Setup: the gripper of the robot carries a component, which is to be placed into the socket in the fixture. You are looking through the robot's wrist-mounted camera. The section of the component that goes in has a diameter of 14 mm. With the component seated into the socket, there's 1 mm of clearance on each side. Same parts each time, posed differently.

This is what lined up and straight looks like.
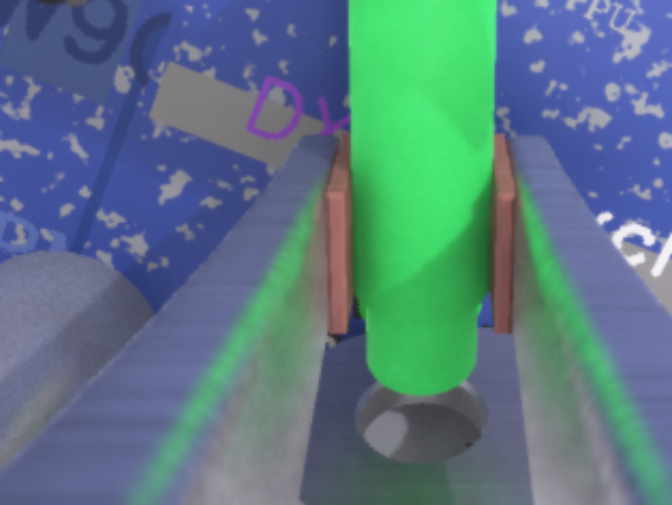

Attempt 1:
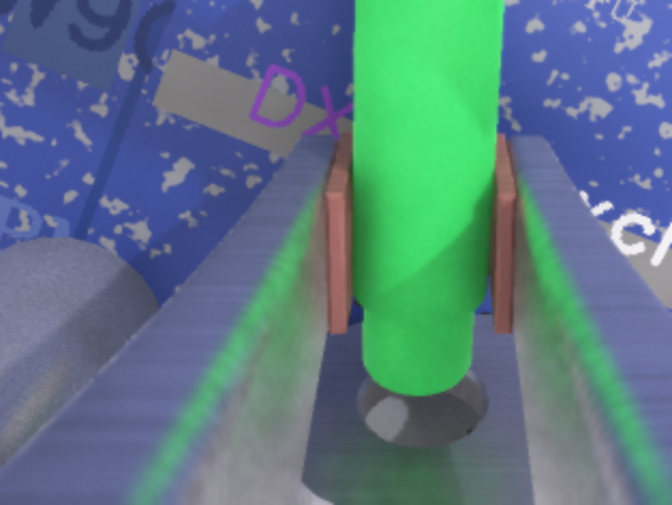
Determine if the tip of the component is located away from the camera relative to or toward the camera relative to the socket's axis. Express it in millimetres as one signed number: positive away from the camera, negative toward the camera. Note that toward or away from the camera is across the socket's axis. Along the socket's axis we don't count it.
-0.5
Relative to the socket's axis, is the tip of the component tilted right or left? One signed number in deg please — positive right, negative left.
-1
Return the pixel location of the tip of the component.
[417, 358]
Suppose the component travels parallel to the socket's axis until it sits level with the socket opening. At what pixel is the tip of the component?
[416, 401]

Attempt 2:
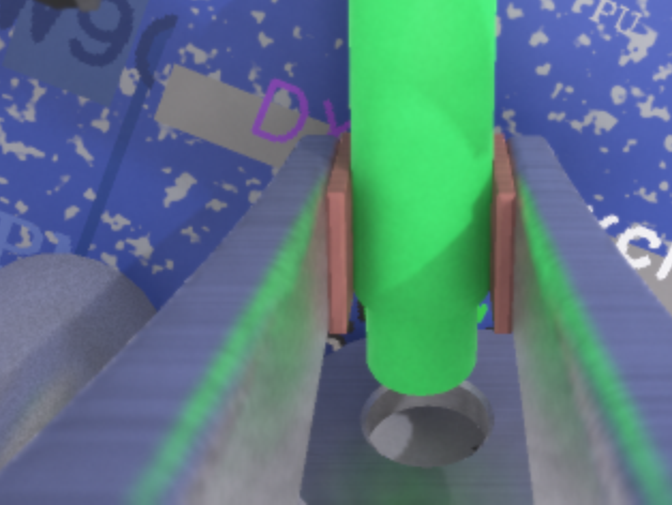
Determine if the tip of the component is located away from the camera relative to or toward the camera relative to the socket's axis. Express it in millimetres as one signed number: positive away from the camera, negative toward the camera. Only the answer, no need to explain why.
0.3
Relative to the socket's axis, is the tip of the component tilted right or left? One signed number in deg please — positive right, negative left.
0
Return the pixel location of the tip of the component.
[421, 360]
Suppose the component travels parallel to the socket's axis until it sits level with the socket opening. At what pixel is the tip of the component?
[421, 414]

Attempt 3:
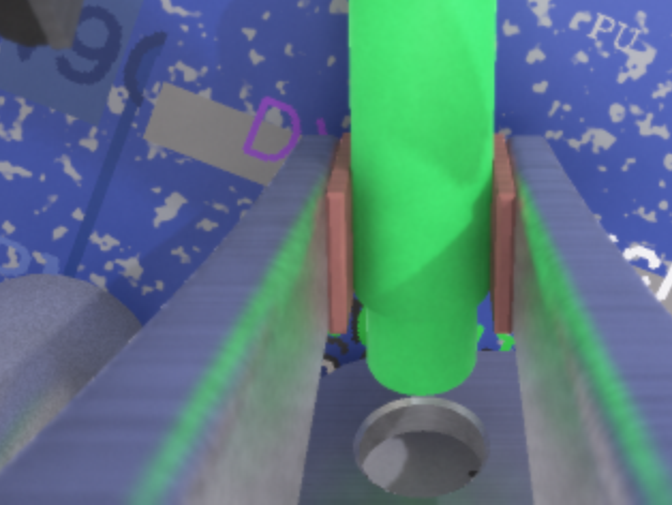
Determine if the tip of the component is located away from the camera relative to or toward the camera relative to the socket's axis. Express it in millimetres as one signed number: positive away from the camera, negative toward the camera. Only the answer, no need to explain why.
3.0
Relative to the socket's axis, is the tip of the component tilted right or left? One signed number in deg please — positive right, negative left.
0
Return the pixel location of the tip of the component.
[421, 360]
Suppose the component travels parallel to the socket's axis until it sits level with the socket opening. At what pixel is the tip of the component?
[421, 425]

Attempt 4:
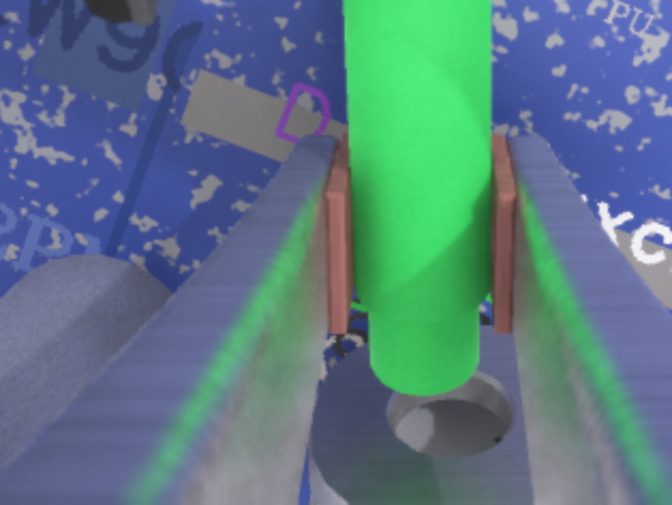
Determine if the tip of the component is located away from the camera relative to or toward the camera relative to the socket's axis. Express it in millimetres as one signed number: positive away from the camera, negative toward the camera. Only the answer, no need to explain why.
-2.7
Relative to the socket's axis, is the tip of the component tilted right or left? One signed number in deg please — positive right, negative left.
1
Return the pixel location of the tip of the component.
[425, 359]
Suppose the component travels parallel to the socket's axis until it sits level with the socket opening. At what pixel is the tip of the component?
[425, 423]

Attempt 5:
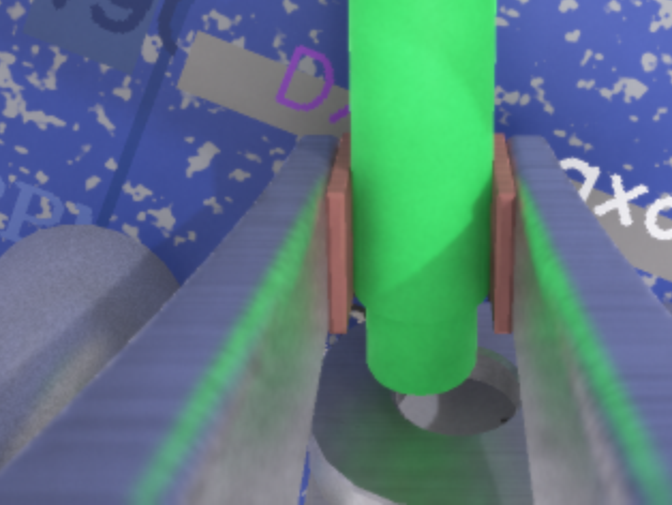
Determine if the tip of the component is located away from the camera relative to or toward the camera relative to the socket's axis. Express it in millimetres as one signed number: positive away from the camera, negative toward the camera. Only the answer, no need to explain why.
1.1
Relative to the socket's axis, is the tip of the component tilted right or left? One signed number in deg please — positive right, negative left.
0
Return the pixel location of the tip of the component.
[421, 359]
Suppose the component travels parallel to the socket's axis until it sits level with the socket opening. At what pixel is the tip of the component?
[421, 380]
